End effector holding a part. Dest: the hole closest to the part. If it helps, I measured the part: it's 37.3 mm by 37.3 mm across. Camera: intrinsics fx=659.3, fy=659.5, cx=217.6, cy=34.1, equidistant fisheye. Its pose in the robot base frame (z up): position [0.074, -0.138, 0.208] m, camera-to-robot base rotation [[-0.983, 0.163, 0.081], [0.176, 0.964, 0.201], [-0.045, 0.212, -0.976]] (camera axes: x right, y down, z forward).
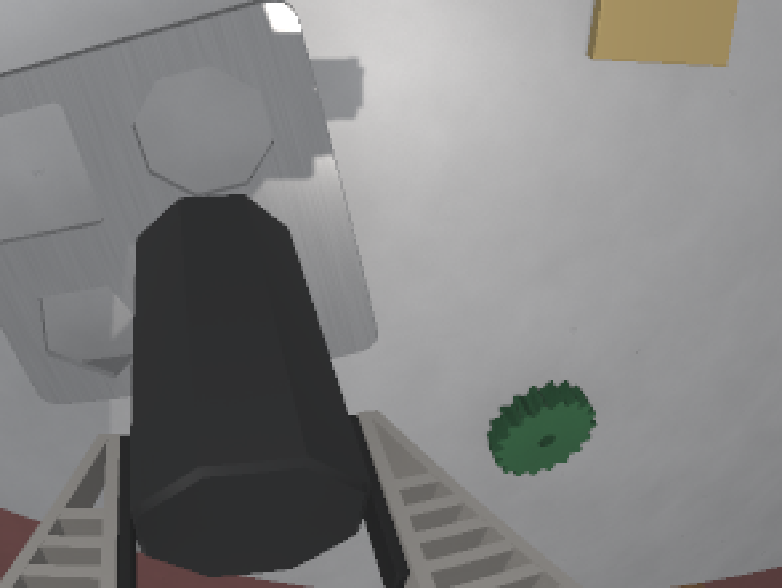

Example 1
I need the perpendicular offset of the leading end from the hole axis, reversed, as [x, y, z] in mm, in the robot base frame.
[2.4, -17.1, 0.0]

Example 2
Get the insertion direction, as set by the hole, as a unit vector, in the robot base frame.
[0.00, 0.00, -1.00]

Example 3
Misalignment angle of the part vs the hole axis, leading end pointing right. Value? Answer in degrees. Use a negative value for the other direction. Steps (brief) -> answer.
Leading end at [213, 256]
50 mm back along its center line: [234, 405]
If it were straight, that would be at [199, 391]
The difference has a component of 37.2 px right
At about 5.34 px/mm, that's 37.2 / 5.34 = 7.0 mm
Its back end leans asin(7.0 / 50) = 8° that way, so its leading end points left
So: -8

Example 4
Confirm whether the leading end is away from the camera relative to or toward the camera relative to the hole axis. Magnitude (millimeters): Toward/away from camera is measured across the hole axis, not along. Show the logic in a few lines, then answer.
Leading end at [213, 256], hole at [202, 134]
Gap along the axis ≈ 43.3 mm
Pushed straight in, it lands at [220, 183]
Its miss has a component of 46.7 px away from the camera
Scale that way ≈ 2.99 px/mm
Offset = 46.7 / 2.99 = 15.6 mm
So: Away, 15.6 mm

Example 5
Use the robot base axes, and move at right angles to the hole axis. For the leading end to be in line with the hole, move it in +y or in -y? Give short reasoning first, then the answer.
Move right ≈ -7.4 mm, along [-0.95, 0.30, 0.00]
Move away from the camera ≈ -15.6 mm, along [0.30, 0.95, 0.00]
y: -7.4 × 0.3 + -15.6 × 0.95 = -17.0 mm
So: -y

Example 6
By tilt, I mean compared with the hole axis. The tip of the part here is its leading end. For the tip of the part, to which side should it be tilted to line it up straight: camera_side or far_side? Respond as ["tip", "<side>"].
["tip", "far_side"]

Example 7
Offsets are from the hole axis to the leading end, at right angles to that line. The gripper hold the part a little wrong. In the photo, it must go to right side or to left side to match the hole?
Left side

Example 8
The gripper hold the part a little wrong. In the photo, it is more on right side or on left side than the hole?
Right side

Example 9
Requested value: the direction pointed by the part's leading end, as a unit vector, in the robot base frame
[0.11, -0.11, -0.99]

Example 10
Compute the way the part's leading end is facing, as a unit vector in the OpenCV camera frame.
[-0.08, -0.29, 0.95]

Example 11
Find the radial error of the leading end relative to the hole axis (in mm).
17.3 mm
